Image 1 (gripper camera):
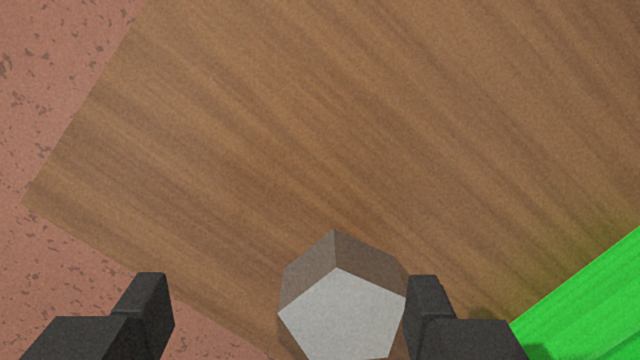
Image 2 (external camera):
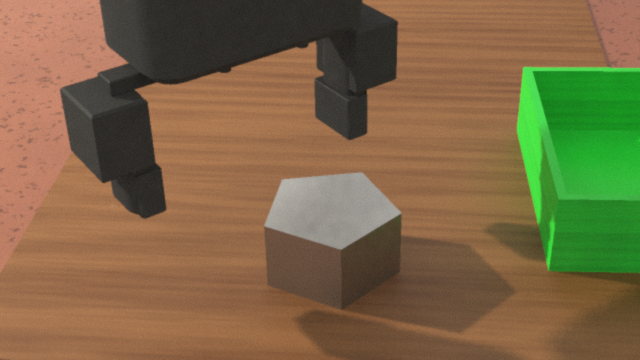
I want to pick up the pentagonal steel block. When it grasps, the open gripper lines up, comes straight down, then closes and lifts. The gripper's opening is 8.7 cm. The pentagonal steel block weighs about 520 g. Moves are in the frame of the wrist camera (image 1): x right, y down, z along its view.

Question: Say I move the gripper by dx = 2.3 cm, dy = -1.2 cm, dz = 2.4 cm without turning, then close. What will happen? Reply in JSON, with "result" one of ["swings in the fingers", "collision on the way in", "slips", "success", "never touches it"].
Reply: {"result": "slips"}
